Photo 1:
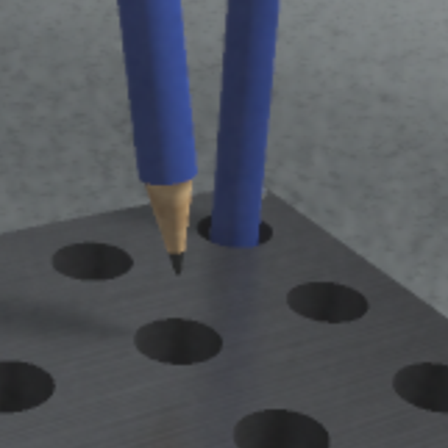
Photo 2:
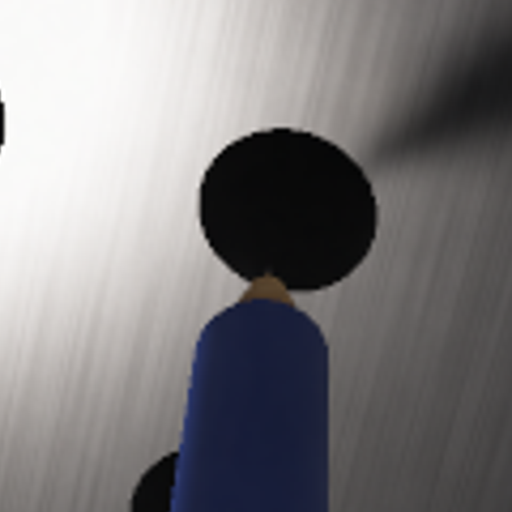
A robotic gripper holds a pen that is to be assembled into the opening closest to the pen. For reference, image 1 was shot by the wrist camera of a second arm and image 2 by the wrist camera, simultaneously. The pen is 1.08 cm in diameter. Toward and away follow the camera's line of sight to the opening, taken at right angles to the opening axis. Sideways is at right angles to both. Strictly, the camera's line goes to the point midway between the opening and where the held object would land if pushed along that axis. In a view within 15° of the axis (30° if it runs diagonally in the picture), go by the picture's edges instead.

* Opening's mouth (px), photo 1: (178, 341)
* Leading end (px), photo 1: (178, 273)
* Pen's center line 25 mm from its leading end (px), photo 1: (164, 147)
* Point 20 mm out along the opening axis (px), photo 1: (183, 249)
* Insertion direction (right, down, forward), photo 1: [-0.09, 0.85, 0.52]
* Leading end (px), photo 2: (269, 272)
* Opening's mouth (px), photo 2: (287, 212)
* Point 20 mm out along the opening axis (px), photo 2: (247, 299)
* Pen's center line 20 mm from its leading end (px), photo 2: (262, 361)
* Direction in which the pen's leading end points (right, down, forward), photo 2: [-0.19, -0.35, 0.92]
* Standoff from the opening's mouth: 15 mm
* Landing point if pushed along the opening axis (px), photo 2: (296, 211)
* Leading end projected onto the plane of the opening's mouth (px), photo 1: (174, 339)

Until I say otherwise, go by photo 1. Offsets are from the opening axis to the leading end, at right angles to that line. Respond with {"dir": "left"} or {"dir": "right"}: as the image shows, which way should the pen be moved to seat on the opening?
{"dir": "right"}

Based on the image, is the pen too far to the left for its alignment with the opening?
Yes

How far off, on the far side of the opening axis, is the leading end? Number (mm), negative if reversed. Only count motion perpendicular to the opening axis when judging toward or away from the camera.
0

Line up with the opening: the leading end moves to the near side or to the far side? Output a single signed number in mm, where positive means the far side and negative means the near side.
0

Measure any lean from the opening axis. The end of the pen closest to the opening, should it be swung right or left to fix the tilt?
It should be swung left.

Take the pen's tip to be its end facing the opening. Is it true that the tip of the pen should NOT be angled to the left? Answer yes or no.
no

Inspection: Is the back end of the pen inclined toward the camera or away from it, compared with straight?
The back end is inclined 3.9° away from the camera.

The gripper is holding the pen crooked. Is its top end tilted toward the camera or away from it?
away

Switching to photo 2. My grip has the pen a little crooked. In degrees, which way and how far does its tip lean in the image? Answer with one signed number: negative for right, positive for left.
6.8°

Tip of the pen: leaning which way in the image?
Left
